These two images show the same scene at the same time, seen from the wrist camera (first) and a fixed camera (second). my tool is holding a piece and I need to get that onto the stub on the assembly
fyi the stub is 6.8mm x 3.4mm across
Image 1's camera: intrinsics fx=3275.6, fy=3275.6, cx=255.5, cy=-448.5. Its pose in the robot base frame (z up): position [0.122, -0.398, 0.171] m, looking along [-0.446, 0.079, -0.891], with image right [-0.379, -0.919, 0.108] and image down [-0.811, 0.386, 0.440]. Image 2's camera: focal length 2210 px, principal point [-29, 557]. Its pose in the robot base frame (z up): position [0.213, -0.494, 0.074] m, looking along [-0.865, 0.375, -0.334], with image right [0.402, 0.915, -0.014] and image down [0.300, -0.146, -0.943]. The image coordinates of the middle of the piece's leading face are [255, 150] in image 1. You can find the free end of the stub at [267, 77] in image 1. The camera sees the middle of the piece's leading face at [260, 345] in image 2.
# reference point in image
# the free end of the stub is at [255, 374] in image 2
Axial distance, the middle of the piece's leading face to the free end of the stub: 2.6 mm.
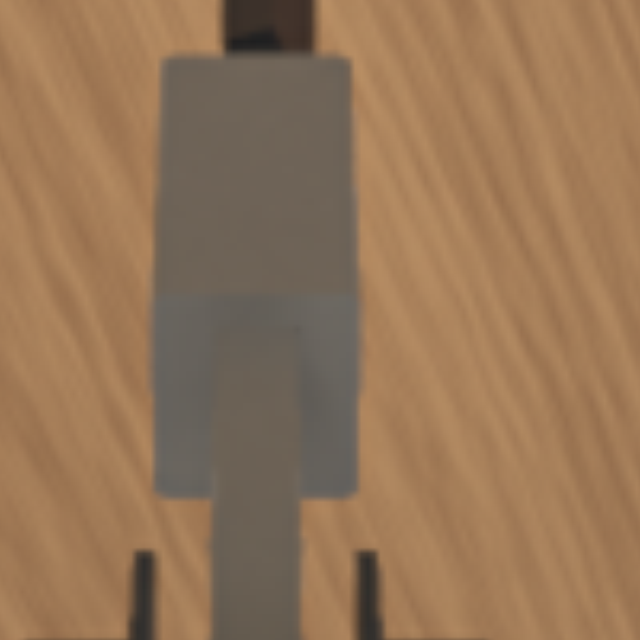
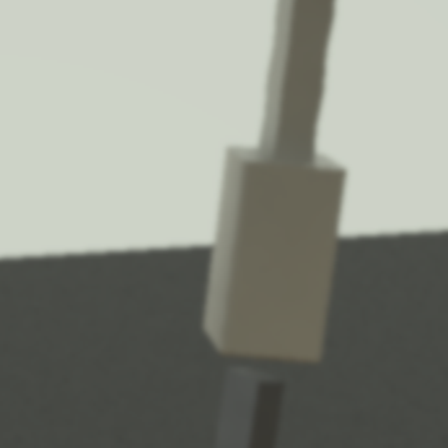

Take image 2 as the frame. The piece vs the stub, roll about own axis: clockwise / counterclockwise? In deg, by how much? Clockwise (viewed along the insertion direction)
clockwise, 22.3°
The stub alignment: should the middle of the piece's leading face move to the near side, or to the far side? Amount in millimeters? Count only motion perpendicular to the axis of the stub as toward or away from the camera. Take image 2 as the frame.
near side, 3 mm
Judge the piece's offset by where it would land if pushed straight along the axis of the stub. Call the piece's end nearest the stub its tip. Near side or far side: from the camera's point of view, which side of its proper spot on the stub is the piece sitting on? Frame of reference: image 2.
Far side
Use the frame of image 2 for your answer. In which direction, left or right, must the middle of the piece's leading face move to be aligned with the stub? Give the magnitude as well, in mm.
0 mm
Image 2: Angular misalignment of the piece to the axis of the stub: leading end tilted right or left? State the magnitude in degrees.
right, 1.1°
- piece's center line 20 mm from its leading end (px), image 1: [255, 390]
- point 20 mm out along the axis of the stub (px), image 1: [261, 311]
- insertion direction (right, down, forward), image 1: [0.02, -0.49, 0.87]
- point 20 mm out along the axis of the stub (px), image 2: [283, 191]
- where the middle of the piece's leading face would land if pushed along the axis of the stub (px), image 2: [256, 369]
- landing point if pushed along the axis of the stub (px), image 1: [256, 122]
